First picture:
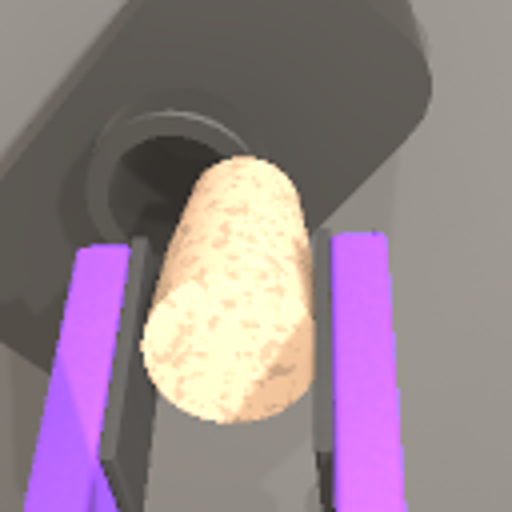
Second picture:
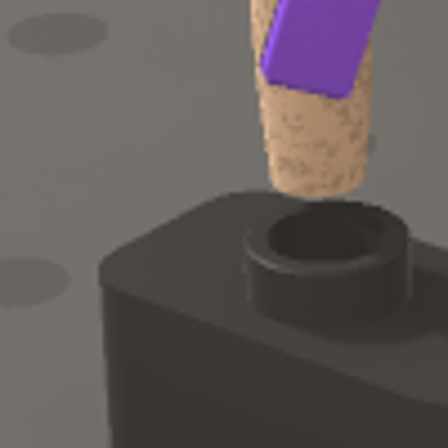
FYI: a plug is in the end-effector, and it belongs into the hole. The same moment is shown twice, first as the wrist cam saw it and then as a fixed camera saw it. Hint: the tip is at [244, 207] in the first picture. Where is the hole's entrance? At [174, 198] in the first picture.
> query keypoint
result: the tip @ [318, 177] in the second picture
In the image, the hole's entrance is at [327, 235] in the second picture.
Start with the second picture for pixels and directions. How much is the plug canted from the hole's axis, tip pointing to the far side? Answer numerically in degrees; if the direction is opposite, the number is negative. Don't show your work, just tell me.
-1
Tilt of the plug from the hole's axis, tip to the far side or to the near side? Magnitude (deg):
1° to the near side
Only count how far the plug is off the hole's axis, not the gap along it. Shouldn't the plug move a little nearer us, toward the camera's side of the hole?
Yes
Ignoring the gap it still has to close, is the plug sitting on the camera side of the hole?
No
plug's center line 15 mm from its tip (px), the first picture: [238, 276]
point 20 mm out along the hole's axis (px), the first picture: [150, 289]
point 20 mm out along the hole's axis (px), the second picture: [321, 88]
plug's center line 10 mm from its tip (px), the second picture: [315, 103]
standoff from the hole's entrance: 4 mm
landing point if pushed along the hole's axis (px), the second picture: [319, 206]
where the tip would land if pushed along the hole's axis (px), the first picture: [247, 191]
